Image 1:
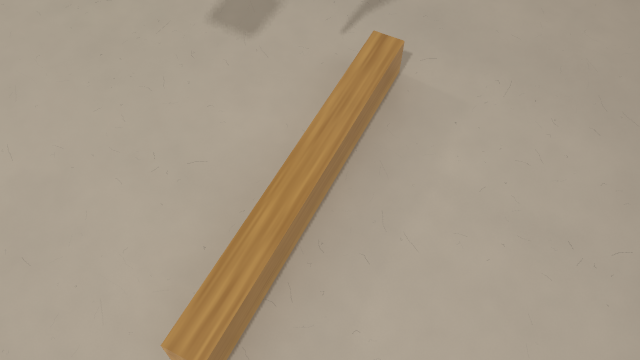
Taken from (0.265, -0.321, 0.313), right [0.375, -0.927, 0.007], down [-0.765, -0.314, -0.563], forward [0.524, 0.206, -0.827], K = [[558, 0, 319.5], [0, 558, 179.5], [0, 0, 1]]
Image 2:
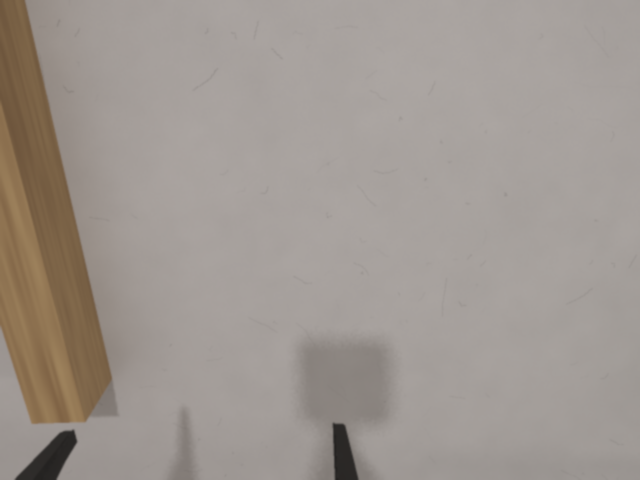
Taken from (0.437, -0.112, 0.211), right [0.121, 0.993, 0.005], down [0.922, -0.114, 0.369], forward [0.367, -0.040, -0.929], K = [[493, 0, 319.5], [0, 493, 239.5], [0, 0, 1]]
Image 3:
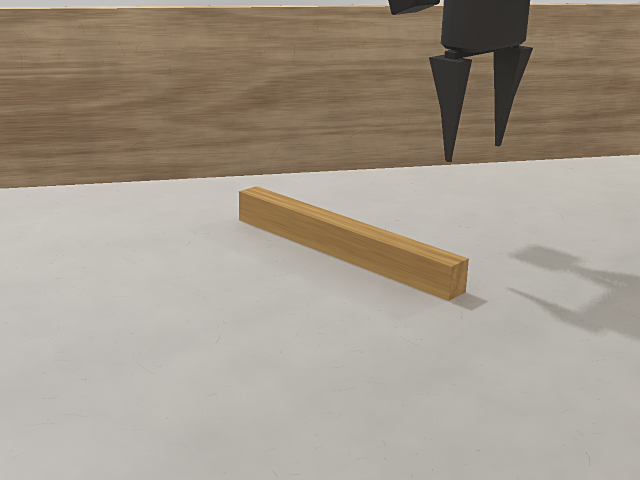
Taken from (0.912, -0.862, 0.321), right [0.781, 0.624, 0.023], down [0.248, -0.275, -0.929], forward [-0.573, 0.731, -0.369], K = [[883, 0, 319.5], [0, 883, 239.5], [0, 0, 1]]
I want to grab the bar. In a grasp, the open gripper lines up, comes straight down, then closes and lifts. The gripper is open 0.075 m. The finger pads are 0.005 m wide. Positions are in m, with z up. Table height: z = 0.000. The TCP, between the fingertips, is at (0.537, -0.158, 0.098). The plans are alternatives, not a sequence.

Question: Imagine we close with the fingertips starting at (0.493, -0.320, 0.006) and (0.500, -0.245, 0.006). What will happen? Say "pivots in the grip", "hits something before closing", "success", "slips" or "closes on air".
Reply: hits something before closing

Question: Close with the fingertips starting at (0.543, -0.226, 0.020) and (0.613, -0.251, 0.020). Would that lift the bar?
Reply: No.

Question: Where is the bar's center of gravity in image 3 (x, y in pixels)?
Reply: (342, 237)

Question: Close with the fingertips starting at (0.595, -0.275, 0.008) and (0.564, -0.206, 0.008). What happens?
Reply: It slips out as the fingers close.

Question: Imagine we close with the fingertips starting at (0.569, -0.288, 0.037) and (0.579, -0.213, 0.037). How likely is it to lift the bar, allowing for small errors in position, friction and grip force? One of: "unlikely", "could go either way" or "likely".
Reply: unlikely

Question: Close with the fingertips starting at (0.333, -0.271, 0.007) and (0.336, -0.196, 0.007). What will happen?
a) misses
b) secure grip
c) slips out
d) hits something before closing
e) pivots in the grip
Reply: b

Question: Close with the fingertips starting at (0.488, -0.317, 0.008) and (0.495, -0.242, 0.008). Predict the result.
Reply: A finger hits the bar on the way in.

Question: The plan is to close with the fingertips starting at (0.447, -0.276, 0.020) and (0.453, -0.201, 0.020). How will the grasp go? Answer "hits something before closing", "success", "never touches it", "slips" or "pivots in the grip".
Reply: success

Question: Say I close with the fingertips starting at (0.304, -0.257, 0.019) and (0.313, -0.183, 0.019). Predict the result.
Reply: The fingers miss it, and close on air.

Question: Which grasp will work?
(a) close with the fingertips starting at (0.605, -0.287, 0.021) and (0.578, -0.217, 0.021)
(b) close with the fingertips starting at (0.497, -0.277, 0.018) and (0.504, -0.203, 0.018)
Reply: (b)
